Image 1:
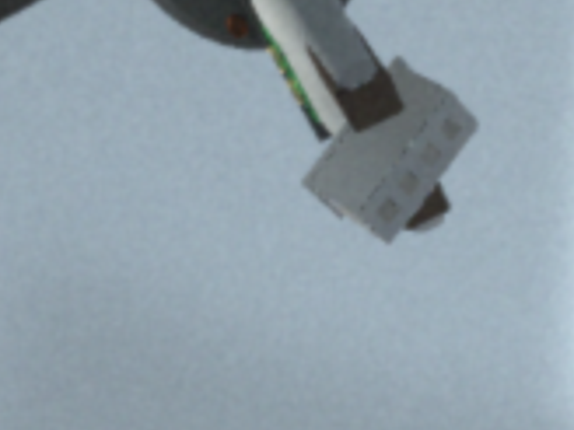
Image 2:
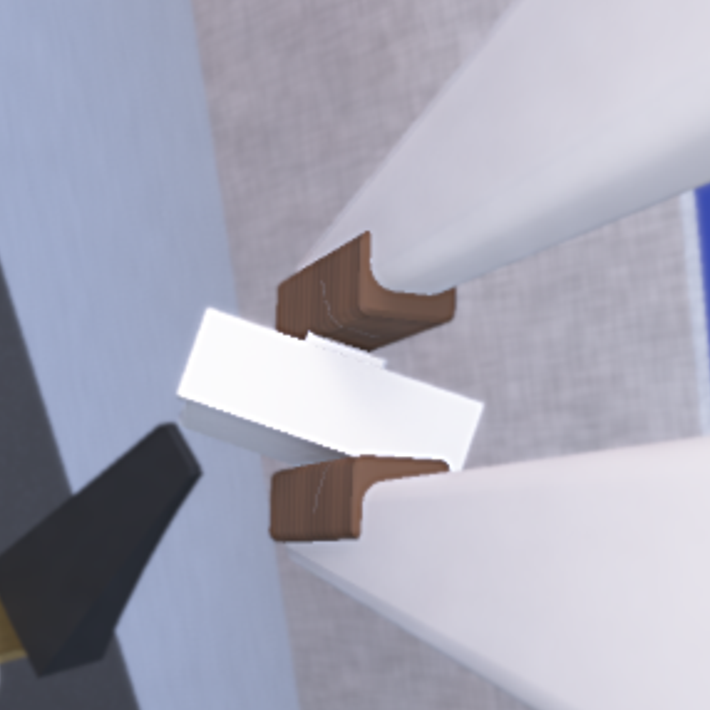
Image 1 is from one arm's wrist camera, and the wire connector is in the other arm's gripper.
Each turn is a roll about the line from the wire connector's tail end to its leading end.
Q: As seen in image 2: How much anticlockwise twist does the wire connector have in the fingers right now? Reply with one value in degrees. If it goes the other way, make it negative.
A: -17

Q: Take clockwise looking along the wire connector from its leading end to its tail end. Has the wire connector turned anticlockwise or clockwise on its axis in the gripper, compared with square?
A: anticlockwise

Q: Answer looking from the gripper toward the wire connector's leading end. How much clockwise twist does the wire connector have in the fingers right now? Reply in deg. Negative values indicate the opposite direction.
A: +17
